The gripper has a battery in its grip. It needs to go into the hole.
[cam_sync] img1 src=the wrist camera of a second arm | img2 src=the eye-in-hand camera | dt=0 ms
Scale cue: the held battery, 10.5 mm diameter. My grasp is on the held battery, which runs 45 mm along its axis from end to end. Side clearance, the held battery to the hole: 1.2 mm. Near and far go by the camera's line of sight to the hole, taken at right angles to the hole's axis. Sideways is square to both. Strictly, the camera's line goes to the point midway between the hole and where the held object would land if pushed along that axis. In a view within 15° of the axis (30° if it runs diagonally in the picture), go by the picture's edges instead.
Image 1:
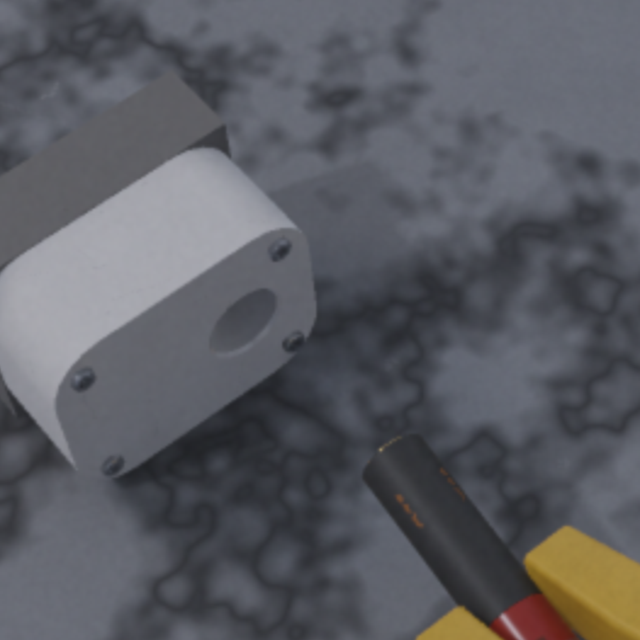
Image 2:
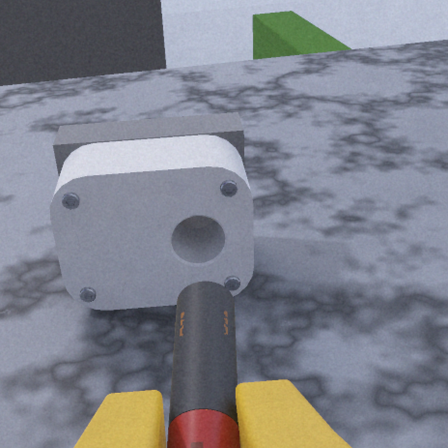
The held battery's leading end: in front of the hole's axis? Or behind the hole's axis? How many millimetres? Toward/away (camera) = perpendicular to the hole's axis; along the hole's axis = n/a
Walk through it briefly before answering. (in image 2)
Image 2: leading end at (205, 302), hole at (198, 241)
Image 1: leading end at (390, 456), hole at (245, 323)
Let g be the gap along the axis, d the offset away from image 2's camera, and s the offset to the right in image 2
s ≈ 0.1 mm
In image 2 it looks 11.2 mm out along the axis: 0.49 g + 0.87 d = 11.2
In image 1 it looks 28.0 mm out along the axis: 0.87 g + 0.48 d + 0.13 s = 28.0
Solving: g = 36.4 mm, d = -7.6 mm
Final answer: in front, 7.6 mm
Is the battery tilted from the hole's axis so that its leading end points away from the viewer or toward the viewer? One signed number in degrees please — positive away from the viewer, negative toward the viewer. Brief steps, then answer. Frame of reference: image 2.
If it were straight, the battery would be seen about 35° from end-on
It's seen about 40° from end-on
Its back end leans 40 - 35 = 5° away from the viewer, so its leading end points toward the viewer
Final answer: -5
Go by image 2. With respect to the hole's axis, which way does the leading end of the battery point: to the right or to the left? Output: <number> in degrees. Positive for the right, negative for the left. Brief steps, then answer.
Leading end at (205, 302)
30 mm back along its center line: (203, 433)
If it were straight, that would be at (218, 421)
The difference has a component of 16.3 px to the left
At about 6.9 px/mm, that's 16.3 / 6.9 = 2.4 mm
Its back end leans asin(2.4 / 30) = 5° that way, so its leading end points to the right
Final answer: 5
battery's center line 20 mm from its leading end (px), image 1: (472, 562)
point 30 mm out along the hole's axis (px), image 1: (366, 451)
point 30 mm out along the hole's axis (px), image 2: (206, 315)
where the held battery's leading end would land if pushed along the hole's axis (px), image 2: (195, 212)
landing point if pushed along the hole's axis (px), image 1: (239, 296)
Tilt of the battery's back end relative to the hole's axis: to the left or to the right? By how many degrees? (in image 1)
left, 6°
